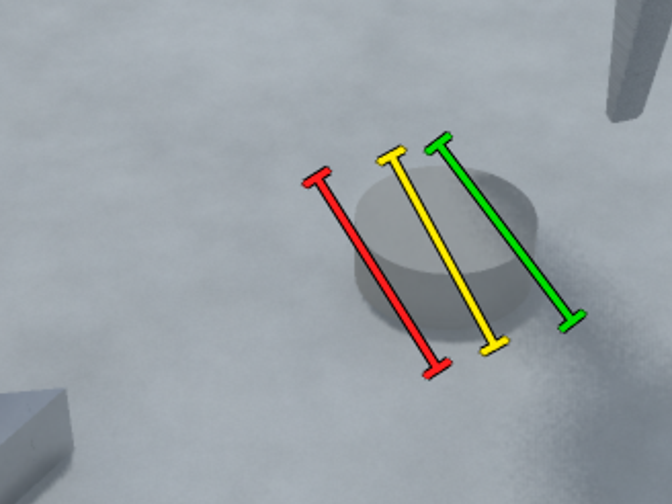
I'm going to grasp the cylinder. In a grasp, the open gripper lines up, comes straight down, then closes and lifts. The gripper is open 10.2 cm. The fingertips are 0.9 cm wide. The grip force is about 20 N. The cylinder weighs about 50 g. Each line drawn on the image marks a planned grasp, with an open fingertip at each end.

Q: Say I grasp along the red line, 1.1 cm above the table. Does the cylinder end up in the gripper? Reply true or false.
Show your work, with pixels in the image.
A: Open fingertips: (316, 177) and (437, 368)
Way in: clear.
The fingers overlap it by 1.0 cm from their tips.
They meet a corner or a slope.
That's too steep for friction to hold.
Answer: false
